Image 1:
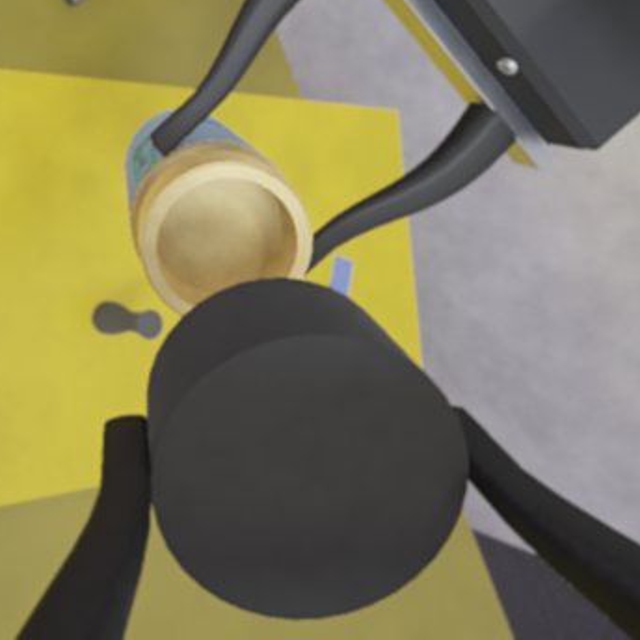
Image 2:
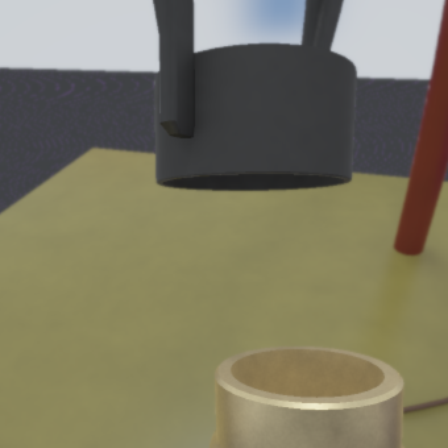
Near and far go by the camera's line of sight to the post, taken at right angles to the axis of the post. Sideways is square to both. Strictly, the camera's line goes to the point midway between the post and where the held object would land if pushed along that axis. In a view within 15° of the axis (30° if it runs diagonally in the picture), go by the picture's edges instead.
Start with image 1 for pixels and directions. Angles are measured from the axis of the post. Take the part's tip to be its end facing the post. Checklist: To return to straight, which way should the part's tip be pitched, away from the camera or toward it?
The tip should be pitched 2° toward the camera.

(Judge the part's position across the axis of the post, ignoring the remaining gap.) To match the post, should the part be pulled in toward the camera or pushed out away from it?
Pulled in
